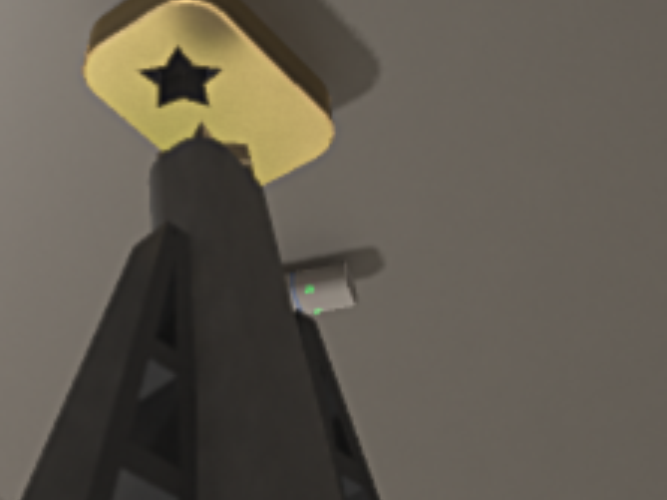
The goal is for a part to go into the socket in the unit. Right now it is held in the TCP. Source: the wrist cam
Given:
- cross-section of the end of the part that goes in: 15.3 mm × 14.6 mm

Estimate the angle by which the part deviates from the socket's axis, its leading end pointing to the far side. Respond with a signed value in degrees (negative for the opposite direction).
13
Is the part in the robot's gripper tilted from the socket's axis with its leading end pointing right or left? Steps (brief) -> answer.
Leading end at [202, 159]
50 mm back along its center line: [244, 431]
If it were straight, that would be at [188, 492]
The difference has a component of 50.4 px right
At about 8.62 px/mm, that's 50.4 / 8.62 = 5.8 mm
Its tail end leans asin(5.8 / 50) = 7° that way, so its leading end points left
=> Left
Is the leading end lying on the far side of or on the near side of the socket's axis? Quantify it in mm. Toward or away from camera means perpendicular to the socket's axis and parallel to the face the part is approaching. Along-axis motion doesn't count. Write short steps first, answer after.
Leading end at [202, 159], socket at [180, 80]
Gap along the axis ≈ 16.1 mm
Pushed straight in, it lands at [205, 91]
Its miss has a component of 9.1 px to the far side
Scale that way ≈ 4.01 px/mm
Offset = 9.1 / 4.01 = 2.3 mm
=> Far side, 2.3 mm
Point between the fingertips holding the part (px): [227, 284]
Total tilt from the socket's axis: 14°
